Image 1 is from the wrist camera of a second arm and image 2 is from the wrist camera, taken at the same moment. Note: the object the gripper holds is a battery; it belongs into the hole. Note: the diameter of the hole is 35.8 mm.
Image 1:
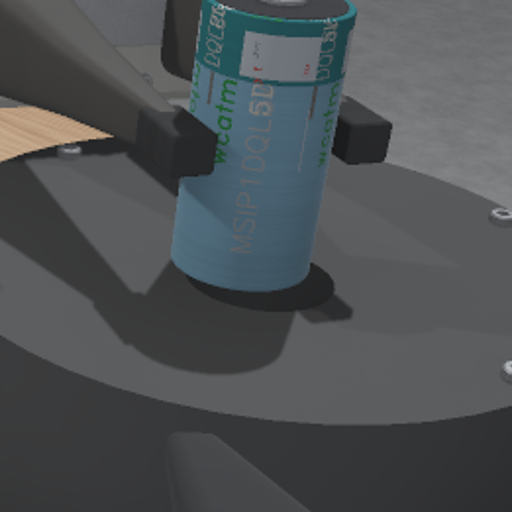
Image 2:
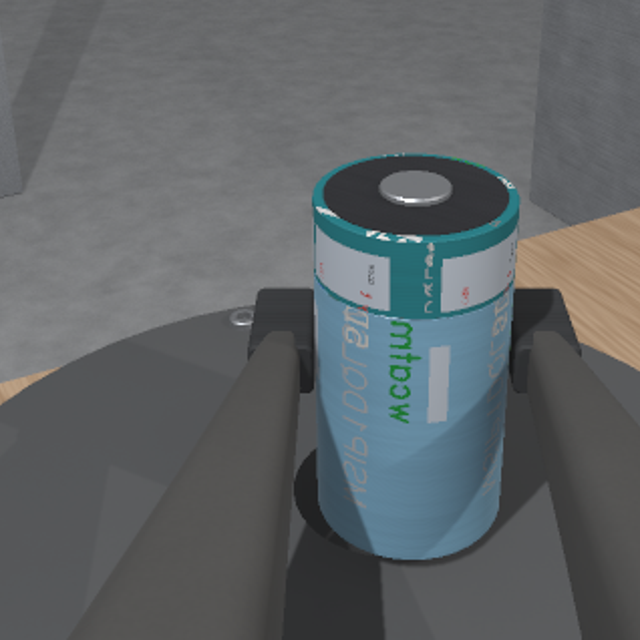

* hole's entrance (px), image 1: [259, 277]
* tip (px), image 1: [239, 262]
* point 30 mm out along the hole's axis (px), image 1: [279, 156]
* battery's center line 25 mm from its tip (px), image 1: [255, 161]
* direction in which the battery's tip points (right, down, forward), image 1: [-0.07, 0.83, 0.55]
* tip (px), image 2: [408, 493]
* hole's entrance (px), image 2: [388, 485]
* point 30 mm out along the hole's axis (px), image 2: [391, 351]
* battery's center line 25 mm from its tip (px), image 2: [411, 380]
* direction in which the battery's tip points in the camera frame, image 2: [0.00, 0.92, 0.40]
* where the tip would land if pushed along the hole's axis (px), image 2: [407, 503]
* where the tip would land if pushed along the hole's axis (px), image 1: [238, 270]
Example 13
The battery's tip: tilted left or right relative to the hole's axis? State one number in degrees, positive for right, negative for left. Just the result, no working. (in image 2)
0
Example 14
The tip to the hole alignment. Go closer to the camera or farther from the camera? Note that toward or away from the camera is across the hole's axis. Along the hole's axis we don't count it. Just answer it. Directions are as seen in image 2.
farther
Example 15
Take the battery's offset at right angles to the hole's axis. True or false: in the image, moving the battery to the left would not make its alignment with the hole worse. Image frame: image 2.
True
